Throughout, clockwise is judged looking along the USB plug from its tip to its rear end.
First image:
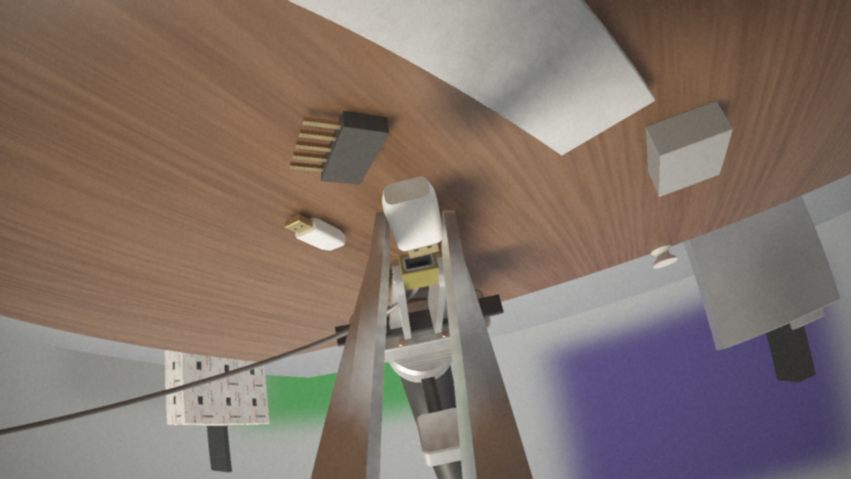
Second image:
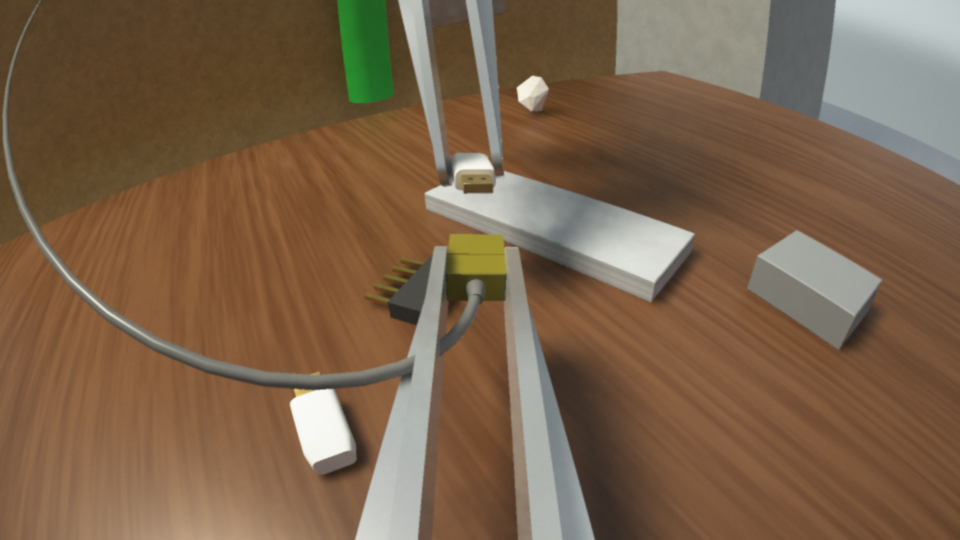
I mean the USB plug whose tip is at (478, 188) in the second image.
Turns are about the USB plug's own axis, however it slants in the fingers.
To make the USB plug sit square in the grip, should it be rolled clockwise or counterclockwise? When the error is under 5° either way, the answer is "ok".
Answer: counterclockwise
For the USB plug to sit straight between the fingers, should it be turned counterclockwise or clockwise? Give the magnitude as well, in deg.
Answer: counterclockwise, 11.3°
